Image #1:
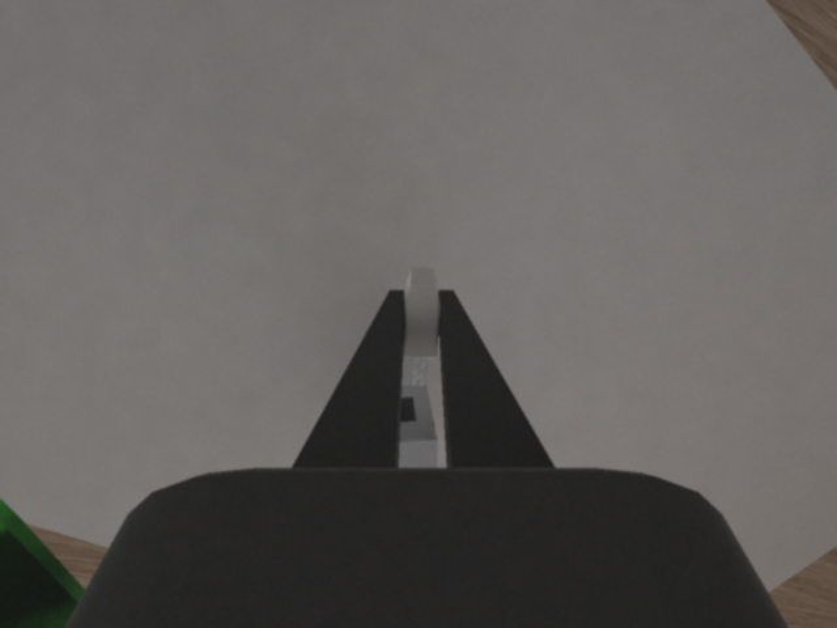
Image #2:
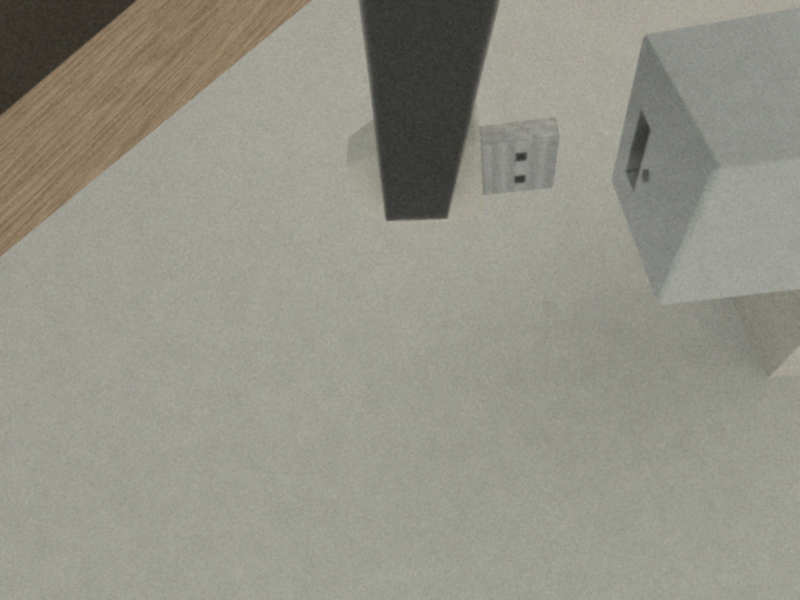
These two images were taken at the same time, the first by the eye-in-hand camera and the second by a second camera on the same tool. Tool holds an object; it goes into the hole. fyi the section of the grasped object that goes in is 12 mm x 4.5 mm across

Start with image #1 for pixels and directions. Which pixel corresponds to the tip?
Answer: (418, 375)
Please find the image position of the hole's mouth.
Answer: (407, 409)
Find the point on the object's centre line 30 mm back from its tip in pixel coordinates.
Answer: (422, 287)
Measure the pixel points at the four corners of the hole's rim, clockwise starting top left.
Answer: (398, 397), (413, 396), (416, 421), (400, 422)
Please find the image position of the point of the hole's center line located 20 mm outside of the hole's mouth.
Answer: (405, 355)
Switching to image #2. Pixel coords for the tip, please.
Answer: (554, 154)
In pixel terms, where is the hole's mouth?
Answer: (637, 152)
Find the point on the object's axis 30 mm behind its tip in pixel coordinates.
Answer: (375, 174)
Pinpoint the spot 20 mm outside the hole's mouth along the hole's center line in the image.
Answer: (506, 171)
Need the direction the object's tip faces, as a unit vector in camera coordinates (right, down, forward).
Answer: [0.99, -0.08, -0.15]
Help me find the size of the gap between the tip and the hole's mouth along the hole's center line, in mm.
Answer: 12 mm
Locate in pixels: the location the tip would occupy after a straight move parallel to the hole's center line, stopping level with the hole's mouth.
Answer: (628, 142)
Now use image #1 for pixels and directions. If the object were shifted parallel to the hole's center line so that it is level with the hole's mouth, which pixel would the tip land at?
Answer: (419, 405)
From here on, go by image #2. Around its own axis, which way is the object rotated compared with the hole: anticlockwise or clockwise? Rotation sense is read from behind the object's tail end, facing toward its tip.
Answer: Clockwise
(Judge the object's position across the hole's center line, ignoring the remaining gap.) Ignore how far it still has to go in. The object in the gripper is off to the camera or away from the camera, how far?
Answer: Away from the camera, 4 mm.
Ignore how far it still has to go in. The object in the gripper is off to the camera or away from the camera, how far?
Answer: Away from the camera, 4 mm.
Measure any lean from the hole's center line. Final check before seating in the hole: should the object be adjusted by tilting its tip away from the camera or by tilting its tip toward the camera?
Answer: It should be adjusted by tilting its tip 2.2° away from the camera.
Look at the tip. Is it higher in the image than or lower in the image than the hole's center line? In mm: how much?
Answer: Higher, 2 mm
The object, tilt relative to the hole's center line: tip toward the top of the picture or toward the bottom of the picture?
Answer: Down
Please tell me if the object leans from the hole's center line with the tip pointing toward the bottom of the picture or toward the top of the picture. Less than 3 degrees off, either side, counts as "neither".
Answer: neither
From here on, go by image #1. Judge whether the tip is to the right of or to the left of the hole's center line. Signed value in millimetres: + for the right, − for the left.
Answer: 4
